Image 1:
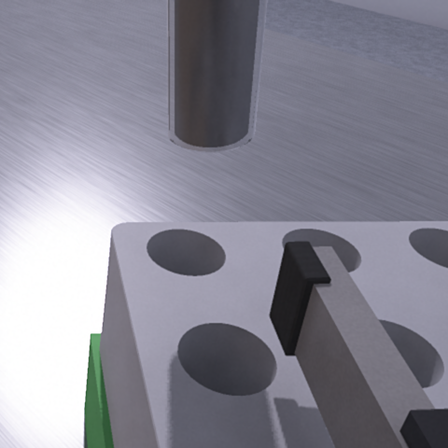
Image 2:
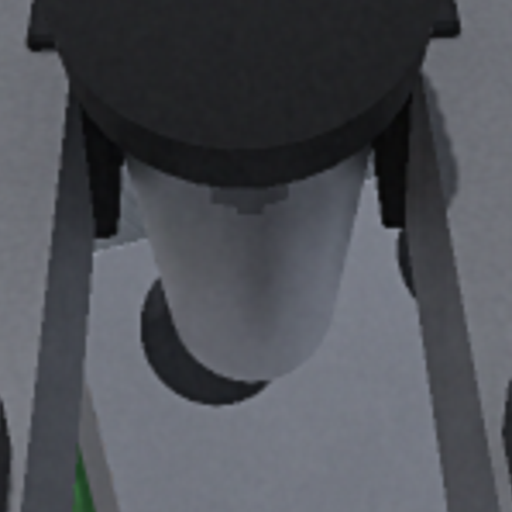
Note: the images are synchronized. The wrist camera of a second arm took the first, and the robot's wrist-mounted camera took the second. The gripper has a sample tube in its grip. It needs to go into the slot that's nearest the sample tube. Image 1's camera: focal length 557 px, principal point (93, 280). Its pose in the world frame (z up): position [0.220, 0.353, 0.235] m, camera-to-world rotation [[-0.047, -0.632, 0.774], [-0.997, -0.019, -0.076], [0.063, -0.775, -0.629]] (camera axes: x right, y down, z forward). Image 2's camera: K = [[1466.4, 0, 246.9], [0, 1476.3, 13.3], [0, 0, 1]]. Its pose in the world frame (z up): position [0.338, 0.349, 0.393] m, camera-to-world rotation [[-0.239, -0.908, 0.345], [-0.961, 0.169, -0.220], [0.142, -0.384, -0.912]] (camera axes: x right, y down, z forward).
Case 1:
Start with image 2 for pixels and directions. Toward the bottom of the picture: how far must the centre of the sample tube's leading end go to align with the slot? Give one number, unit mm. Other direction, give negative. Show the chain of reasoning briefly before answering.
Tip at (252, 298), slot at (216, 326)
Gap along the axis ≈ 46.6 mm
Pushed straight in, it lands at (216, 351)
Its miss has a component of 24.2 px toward the bottom of the picture
Scale that way ≈ 5.42 px/mm
Offset = 24.2 / 5.42 = 4.5 mm
=> -4.5

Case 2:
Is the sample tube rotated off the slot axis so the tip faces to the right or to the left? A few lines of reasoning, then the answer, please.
Tip at (252, 298)
50 mm back along its center line: (249, 219)
If it were straight, that would be at (309, 216)
The difference has a component of 59.2 px to the left
At about 7.82 px/mm, that's 59.2 / 7.82 = 7.6 mm
Its upper end leans asin(7.6 / 50) = 9° that way, so its tip points to the right
=> right

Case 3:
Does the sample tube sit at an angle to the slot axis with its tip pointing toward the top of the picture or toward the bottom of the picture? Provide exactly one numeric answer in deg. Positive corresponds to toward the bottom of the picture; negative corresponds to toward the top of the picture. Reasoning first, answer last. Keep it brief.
Tip at (252, 298)
50 mm back along its center line: (249, 219)
If it were straight, that would be at (309, 216)
The difference has a component of 4.0 px toward the bottom of the picture
At about 7.78 px/mm, that's 4.0 / 7.78 = 0.5 mm
Its upper end leans asin(0.5 / 50) = 1° that way, so its tip points toward the top of the picture
=> -1
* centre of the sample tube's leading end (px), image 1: (210, 135)
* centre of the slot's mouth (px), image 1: (186, 251)
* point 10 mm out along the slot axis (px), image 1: (190, 228)
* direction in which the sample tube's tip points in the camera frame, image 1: [0.09, 0.79, 0.61]
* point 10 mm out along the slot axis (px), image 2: (223, 316)
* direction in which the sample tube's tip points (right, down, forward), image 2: [0.01, 0.38, 0.93]
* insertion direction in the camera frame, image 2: [-0.14, 0.38, 0.91]
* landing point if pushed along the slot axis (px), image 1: (185, 258)
